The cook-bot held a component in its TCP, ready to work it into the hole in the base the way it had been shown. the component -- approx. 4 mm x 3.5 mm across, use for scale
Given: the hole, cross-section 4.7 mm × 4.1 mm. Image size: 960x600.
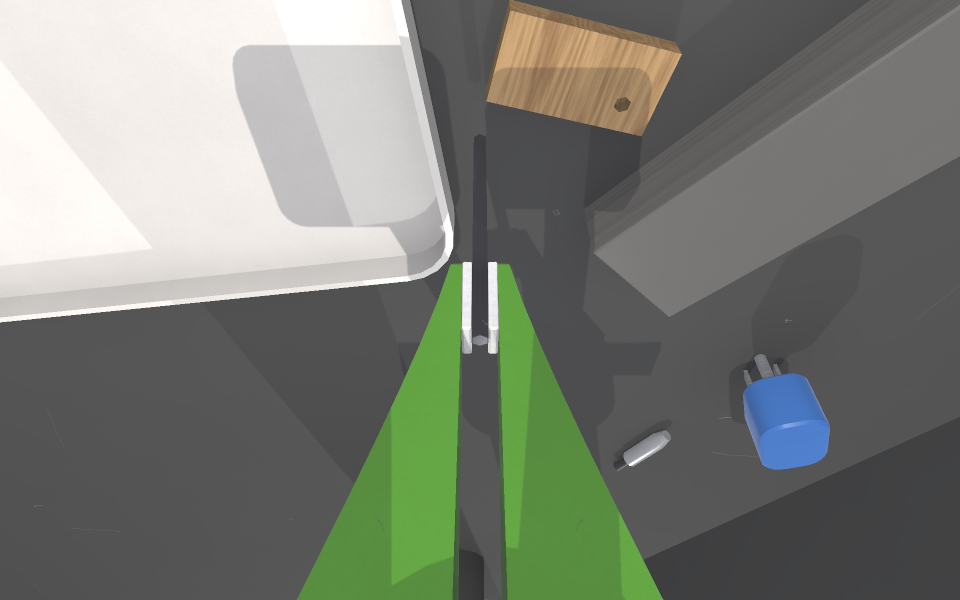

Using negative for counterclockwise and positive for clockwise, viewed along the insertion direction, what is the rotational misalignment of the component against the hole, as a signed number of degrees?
-13°
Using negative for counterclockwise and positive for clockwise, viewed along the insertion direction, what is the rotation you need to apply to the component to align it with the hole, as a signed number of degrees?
+13°
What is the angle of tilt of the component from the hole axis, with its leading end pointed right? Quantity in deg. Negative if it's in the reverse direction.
0
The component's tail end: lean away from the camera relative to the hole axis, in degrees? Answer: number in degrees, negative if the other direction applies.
1
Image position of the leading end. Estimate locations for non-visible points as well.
(479, 139)
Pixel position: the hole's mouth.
(622, 104)
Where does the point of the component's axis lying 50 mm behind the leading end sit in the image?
(479, 259)
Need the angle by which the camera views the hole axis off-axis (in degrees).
30°
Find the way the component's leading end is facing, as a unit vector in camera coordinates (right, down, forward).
[0.00, -0.74, 0.67]
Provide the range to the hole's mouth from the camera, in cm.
17.3 cm
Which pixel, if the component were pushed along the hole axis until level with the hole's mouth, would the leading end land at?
(479, 136)
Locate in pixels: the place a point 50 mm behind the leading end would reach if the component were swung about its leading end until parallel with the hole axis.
(480, 255)
